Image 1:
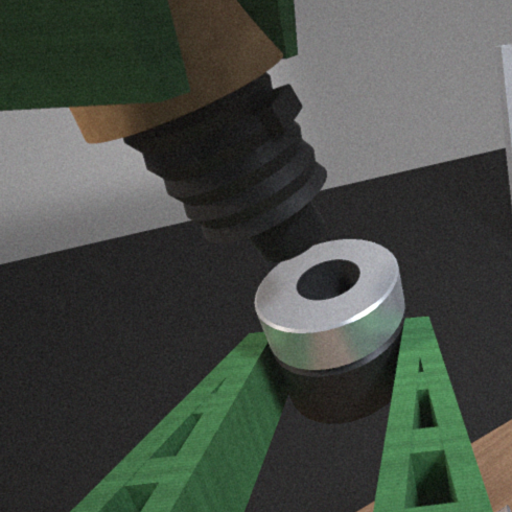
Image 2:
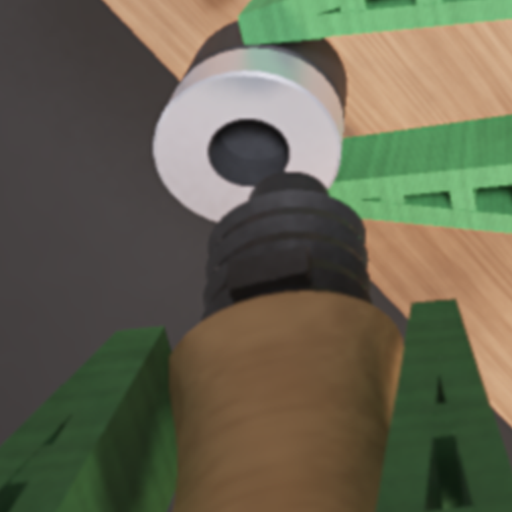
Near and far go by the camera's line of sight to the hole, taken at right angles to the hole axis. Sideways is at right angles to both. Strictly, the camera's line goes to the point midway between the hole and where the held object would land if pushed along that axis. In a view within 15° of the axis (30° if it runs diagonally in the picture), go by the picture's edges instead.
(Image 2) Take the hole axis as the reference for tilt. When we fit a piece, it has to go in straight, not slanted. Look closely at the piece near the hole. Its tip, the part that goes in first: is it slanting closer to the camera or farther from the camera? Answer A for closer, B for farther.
A

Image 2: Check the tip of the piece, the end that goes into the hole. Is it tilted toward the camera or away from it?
Toward the camera

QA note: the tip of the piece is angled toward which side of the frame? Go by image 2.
Left

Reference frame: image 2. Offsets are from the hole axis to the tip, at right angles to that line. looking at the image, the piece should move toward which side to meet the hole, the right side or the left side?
the left side

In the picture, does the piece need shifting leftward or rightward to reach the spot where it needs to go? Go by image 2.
It needs shifting leftward.

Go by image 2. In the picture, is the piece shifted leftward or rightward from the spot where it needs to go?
It's shifted rightward.
